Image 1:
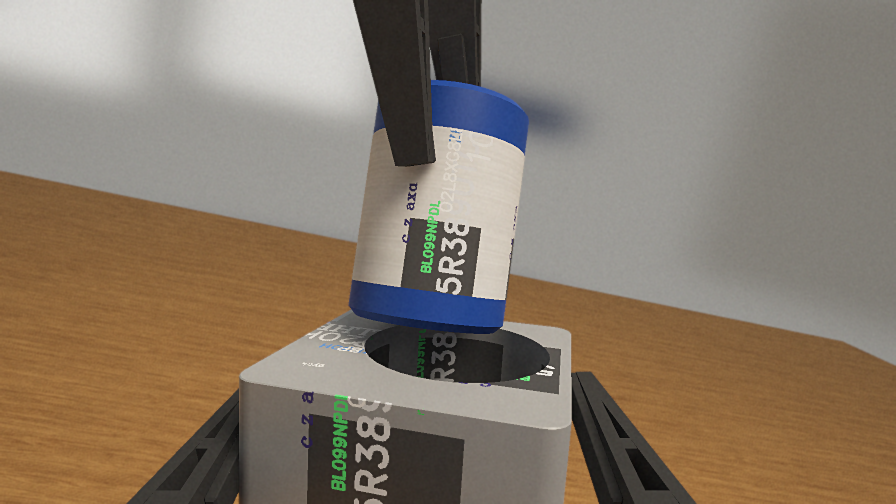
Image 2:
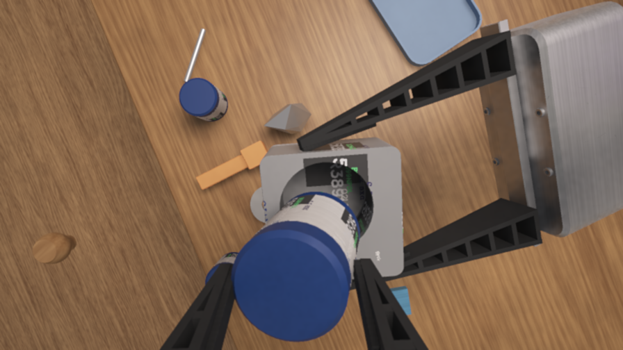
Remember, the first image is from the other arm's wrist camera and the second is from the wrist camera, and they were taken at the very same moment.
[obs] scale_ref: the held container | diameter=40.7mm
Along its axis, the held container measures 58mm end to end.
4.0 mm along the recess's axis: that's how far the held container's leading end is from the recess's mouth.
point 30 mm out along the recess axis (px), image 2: (330, 230)
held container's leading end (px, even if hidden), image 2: (317, 231)
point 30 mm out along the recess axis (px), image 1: (464, 228)
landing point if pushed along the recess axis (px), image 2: (317, 228)
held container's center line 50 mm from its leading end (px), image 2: (292, 278)
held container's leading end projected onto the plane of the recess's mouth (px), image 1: (424, 336)
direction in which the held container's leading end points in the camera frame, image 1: [-0.13, 0.99, -0.06]
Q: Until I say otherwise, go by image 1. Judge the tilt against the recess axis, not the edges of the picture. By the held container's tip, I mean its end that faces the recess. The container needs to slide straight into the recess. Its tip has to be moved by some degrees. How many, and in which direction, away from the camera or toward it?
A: 11 degrees, away from the camera.
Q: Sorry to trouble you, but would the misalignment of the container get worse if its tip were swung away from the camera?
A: No
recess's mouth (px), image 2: (326, 208)
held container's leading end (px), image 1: (424, 322)
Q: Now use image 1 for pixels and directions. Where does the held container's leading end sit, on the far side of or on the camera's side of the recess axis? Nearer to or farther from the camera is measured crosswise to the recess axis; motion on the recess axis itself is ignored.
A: far side
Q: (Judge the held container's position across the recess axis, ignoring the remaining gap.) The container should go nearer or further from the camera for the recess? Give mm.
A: Nearer, 7.1 mm.
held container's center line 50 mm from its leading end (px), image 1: (450, 137)
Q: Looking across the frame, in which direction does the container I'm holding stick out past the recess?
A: To the left.
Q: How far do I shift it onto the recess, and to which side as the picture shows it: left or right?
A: 8.6 mm to the right
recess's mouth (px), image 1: (457, 347)
